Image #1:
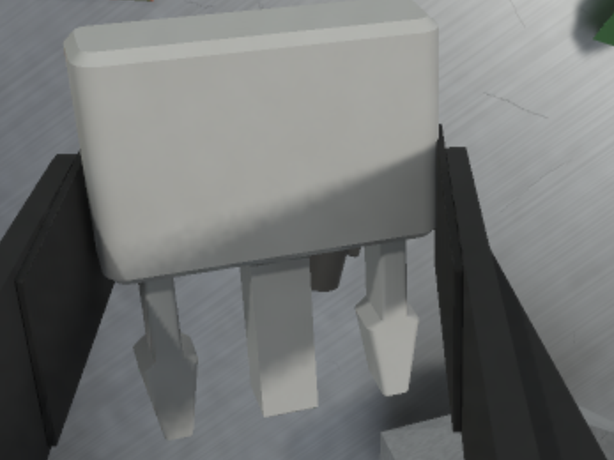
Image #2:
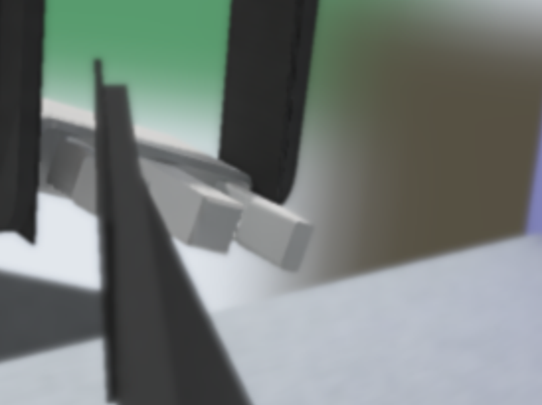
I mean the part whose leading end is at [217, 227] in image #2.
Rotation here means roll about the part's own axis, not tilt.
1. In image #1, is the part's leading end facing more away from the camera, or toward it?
away

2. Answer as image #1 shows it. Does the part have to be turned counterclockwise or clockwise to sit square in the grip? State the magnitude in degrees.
17° clockwise

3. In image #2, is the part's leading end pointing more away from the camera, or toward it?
toward

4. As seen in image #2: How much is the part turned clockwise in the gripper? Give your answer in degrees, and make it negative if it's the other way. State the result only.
+17

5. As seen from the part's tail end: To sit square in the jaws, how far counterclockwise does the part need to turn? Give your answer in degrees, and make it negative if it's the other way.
-17
